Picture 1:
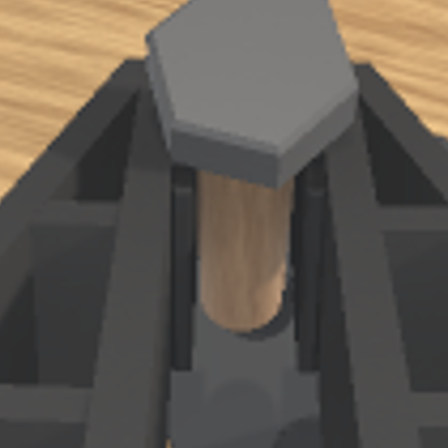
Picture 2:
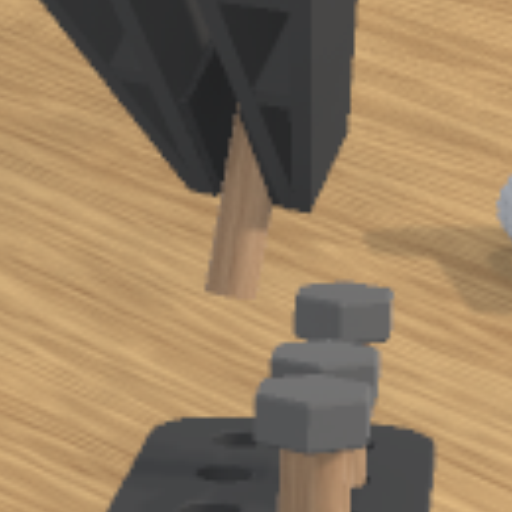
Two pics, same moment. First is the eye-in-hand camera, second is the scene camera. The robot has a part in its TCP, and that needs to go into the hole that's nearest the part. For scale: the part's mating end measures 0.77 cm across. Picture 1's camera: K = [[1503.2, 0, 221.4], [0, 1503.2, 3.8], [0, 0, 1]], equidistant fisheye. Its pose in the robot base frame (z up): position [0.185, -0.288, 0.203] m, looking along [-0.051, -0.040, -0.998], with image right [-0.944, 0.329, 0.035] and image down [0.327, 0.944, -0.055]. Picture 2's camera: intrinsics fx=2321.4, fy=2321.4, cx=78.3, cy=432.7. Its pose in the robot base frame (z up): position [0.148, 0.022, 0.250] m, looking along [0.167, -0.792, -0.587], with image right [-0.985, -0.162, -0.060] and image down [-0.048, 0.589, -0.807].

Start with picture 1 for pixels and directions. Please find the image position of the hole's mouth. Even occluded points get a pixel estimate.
(256, 300)
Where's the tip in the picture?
(241, 292)
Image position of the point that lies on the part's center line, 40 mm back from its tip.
(250, 78)
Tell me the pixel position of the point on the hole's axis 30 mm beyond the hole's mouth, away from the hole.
(235, 234)
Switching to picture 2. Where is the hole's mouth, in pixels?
(238, 439)
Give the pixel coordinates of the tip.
(229, 295)
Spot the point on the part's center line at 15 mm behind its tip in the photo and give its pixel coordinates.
(247, 195)
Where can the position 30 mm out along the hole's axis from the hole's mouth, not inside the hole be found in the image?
(242, 246)
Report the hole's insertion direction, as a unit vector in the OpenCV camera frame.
[0.00, 0.96, 0.27]
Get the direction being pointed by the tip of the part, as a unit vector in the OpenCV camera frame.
[-0.16, 0.97, 0.15]
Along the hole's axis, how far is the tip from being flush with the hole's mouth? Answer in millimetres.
23 mm
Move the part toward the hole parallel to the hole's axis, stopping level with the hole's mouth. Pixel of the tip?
(227, 445)
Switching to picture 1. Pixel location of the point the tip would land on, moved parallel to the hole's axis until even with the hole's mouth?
(256, 336)
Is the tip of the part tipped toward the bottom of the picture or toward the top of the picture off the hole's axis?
Down
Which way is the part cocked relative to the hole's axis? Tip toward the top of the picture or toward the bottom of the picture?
Down
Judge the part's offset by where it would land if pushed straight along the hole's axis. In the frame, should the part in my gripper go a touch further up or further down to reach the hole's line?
up
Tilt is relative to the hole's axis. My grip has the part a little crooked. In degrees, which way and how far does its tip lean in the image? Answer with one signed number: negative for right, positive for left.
5°
